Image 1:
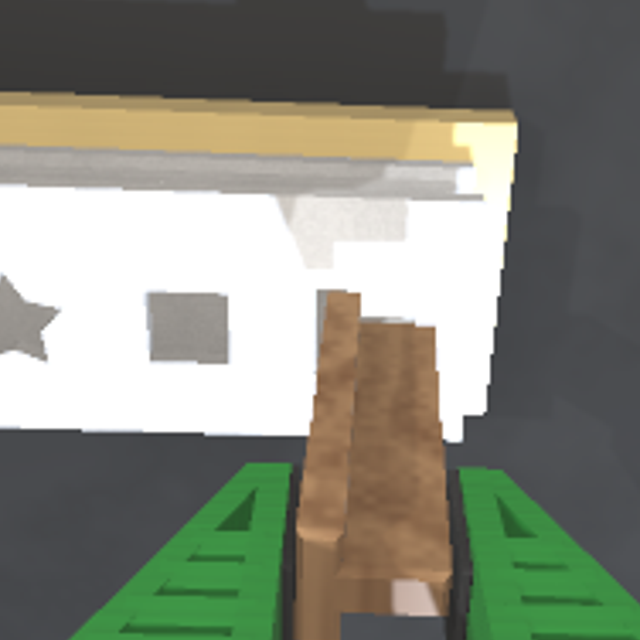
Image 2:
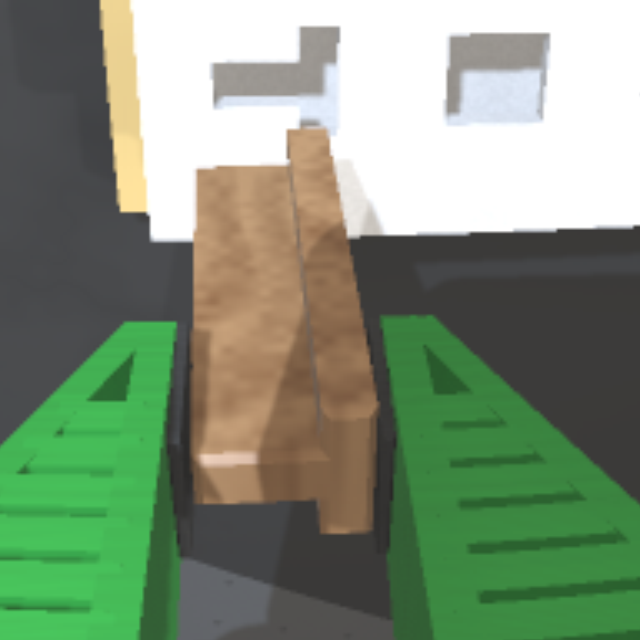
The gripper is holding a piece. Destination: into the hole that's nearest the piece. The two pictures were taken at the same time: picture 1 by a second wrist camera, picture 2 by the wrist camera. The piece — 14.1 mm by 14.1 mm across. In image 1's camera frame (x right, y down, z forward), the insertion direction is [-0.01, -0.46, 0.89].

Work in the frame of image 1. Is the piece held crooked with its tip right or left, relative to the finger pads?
Right
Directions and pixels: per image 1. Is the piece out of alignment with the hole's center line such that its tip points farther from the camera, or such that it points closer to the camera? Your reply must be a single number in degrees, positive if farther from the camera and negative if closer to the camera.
0
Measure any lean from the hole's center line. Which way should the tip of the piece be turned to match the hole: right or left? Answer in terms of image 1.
Left
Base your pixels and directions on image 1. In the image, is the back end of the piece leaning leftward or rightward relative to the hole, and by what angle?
Leftward, 2°
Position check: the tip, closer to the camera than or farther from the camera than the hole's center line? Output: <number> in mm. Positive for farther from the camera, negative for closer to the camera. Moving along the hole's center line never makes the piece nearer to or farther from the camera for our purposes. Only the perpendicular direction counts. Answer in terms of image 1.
-6
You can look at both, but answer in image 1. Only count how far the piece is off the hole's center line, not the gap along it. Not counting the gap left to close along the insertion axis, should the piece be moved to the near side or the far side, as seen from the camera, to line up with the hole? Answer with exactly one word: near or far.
far
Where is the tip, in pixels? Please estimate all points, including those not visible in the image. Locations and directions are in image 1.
x=380, y=338
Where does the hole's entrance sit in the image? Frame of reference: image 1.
x=364, y=334
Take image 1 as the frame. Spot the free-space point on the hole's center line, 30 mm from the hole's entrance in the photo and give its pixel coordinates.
x=366, y=462
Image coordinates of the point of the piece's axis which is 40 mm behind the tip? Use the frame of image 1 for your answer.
x=373, y=555
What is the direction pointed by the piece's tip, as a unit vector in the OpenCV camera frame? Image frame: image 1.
[0.03, -0.47, 0.88]
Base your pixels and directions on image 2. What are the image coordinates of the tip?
x=261, y=184
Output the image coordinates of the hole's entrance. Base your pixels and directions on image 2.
x=275, y=84
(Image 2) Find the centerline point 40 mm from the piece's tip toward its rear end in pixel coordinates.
x=281, y=437
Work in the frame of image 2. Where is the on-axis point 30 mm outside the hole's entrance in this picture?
x=279, y=230
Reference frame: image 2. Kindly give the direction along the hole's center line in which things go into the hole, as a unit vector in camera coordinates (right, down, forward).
[-0.01, -0.46, 0.89]
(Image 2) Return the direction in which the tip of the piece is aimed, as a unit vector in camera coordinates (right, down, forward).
[-0.05, -0.45, 0.89]
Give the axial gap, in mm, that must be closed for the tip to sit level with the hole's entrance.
12 mm
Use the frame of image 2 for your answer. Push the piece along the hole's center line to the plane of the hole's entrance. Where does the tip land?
x=261, y=132
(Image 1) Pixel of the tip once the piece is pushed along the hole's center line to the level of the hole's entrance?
x=378, y=296
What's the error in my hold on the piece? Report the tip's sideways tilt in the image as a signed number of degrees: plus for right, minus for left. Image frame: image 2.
-2°
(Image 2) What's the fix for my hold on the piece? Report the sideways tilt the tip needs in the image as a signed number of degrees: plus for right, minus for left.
2°
